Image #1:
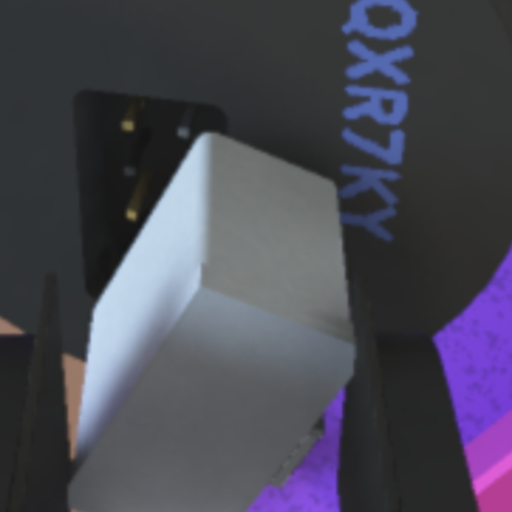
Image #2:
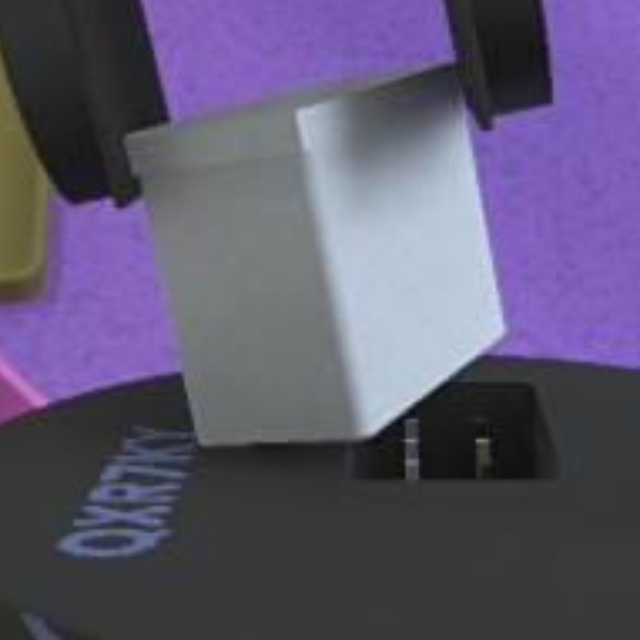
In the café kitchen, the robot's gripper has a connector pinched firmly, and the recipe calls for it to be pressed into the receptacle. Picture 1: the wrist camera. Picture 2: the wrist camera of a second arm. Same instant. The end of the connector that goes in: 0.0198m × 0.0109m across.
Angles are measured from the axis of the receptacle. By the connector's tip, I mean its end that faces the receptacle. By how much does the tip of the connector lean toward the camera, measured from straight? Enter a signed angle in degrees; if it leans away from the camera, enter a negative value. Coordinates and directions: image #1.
-3°

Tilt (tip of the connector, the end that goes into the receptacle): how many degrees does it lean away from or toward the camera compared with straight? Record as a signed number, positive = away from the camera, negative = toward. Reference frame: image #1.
3°

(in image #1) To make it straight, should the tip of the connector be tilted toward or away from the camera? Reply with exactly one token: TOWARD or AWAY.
TOWARD

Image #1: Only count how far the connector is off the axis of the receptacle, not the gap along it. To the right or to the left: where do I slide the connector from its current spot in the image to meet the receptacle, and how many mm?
To the left, 5.2 mm

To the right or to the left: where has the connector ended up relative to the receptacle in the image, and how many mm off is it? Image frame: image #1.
To the right, 5.2 mm

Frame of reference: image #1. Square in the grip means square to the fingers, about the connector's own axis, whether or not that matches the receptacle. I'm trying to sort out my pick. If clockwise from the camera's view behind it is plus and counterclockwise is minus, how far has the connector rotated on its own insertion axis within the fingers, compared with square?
26°

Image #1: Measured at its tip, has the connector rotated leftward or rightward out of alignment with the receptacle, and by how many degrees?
Leftward, 10°

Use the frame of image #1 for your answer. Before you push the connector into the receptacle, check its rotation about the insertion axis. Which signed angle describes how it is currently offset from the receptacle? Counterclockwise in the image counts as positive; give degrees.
-26°
